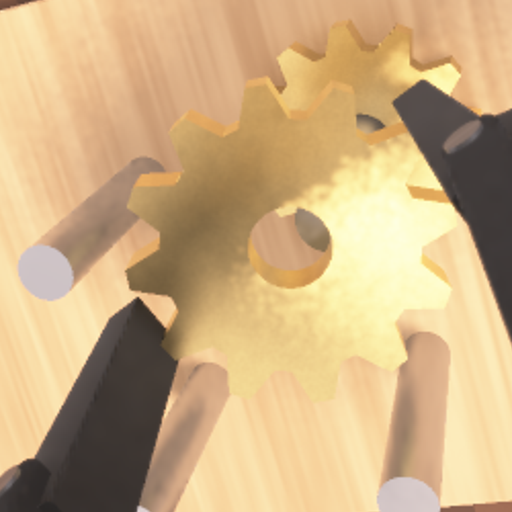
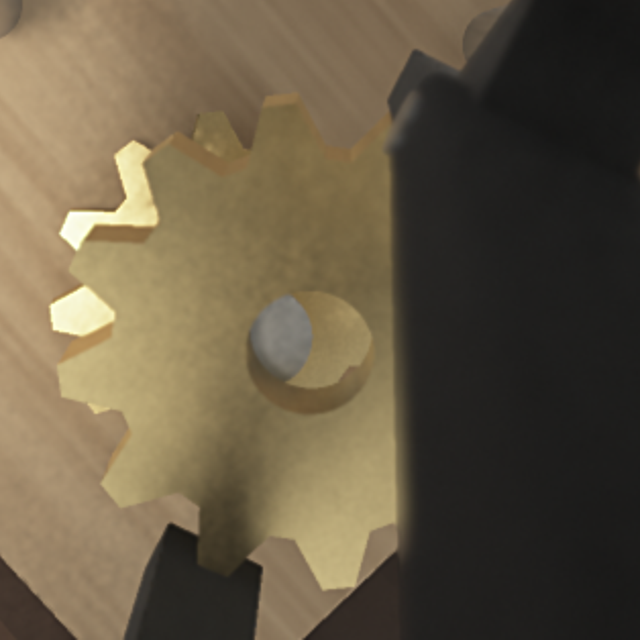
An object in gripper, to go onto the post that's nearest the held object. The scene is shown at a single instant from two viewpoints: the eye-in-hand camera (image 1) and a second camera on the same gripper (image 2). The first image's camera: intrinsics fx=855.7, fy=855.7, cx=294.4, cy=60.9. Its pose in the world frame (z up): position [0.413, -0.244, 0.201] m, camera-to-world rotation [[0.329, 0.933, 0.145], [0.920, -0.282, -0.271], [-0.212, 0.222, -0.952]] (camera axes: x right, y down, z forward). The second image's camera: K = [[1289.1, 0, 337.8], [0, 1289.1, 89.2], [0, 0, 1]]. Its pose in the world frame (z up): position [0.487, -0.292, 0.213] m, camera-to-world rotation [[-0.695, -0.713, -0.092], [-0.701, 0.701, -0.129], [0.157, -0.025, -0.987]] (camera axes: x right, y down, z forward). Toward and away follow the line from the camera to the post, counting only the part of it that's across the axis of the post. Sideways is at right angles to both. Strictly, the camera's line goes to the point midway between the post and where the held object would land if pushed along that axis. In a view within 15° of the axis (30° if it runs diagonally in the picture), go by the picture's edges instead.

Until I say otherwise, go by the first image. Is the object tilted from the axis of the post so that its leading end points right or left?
Left

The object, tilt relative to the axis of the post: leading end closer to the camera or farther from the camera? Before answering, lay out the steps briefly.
Leading end at (290, 231)
10 mm back along its center line: (290, 254)
If it were straight, that would be at (276, 259)
The difference has a component of 9.8 px closer to the camera
At about 5.99 px/mm, that's 9.8 / 5.99 = 1.6 mm
Its back end leans asin(1.6 / 10) = 9° that way, so its leading end points farther from the camera
Answer: Farther

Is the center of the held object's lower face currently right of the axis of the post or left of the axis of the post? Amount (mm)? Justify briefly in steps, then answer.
Leading end at (290, 231), post at (327, 221)
Gap along the axis ≈ 5.9 mm
Pushed straight on, it lands at (298, 217)
Its miss has a component of 27.8 px left
Scale that way ≈ 6.03 px/mm
Offset = 27.8 / 6.03 = 4.6 mm
Answer: 4.6 mm left
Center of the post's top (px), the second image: (262, 338)
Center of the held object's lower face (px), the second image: (311, 329)
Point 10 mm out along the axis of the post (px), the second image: (272, 354)
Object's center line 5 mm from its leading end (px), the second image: (310, 345)
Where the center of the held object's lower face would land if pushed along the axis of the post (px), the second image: (303, 321)
